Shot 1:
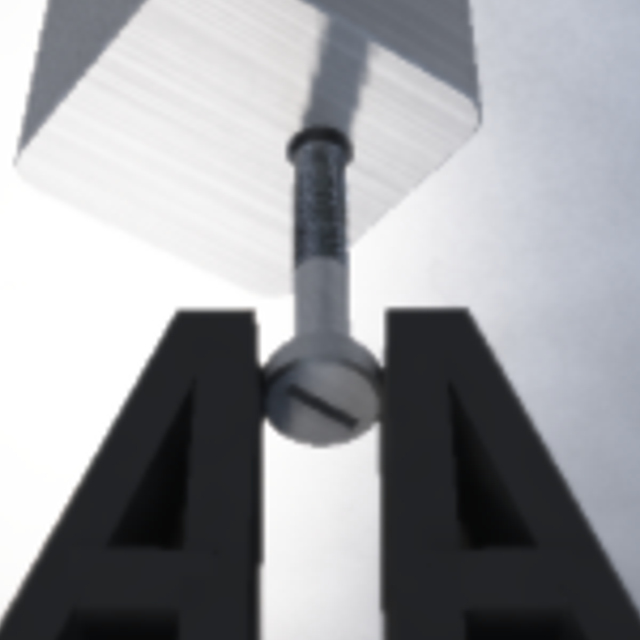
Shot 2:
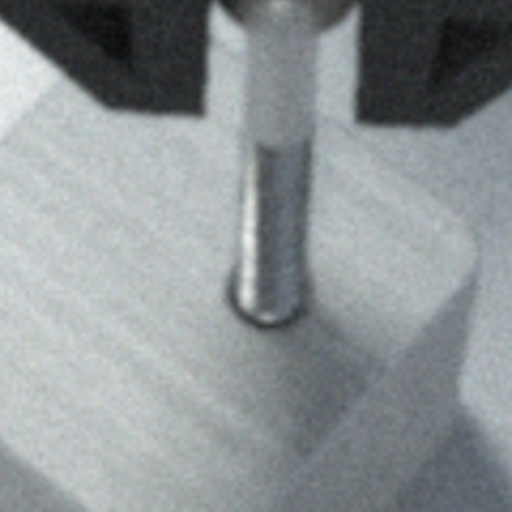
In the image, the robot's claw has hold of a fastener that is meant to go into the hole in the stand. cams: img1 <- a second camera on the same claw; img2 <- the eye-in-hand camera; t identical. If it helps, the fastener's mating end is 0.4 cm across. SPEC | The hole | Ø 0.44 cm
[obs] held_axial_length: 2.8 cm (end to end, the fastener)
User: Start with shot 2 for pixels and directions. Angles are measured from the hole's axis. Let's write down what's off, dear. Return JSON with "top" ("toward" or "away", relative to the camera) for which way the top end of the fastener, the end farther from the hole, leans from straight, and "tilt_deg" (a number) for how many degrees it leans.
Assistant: {"top": "away", "tilt_deg": 11.7}
